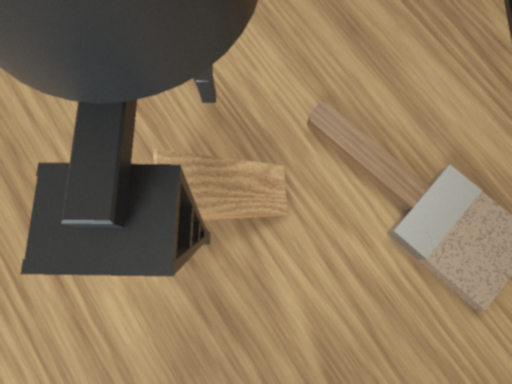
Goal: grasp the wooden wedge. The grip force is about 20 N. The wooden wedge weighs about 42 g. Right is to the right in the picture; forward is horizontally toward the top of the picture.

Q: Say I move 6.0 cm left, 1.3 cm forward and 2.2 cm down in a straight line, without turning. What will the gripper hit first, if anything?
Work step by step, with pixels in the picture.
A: Path of the gripper's tip: [206, 164] to [111, 155]
Height above the table: 5.8 cm to 3.6 cm
Nothing is in the way.
Answer: Nothing
